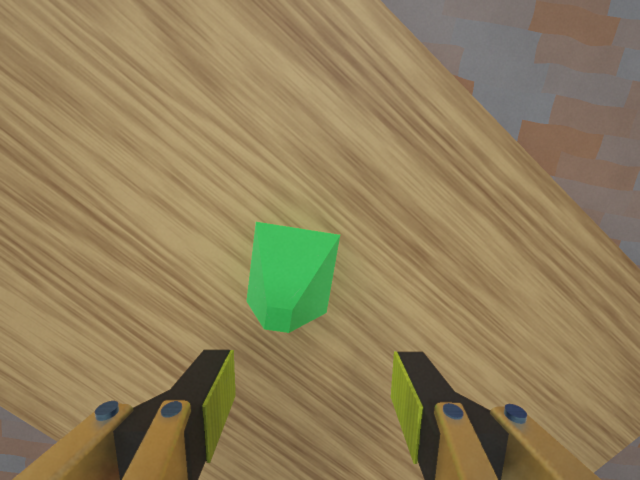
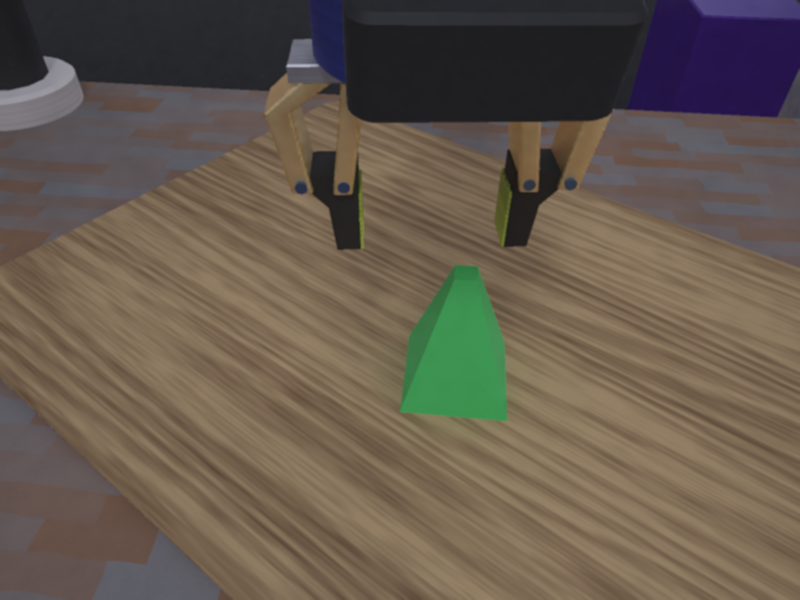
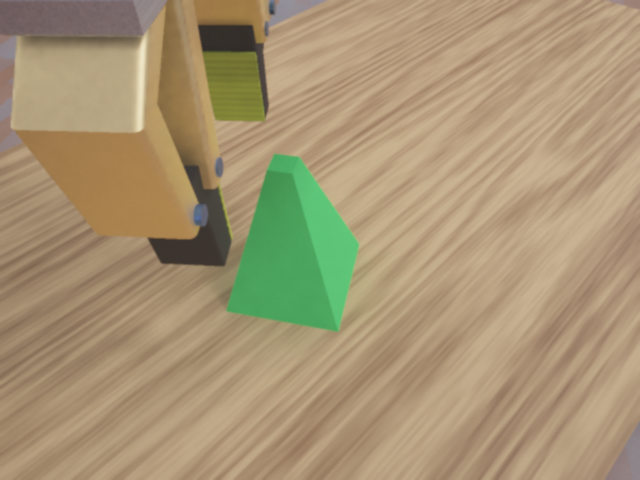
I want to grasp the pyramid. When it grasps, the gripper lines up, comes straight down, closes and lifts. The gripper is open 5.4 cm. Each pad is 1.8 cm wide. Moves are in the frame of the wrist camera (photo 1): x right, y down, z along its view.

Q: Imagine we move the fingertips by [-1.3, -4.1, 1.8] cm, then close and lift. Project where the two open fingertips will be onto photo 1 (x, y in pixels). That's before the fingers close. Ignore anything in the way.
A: [216, 251] and [349, 253]

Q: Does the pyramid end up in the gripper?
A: No.

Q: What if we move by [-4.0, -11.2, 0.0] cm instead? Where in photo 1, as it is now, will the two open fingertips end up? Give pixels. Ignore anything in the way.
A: [119, 45] and [277, 48]

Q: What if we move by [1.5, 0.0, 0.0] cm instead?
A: [277, 372] and [434, 374]

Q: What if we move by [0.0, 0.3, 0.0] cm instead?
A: [234, 382] and [392, 383]

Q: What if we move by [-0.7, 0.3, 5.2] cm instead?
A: [250, 334] and [354, 335]
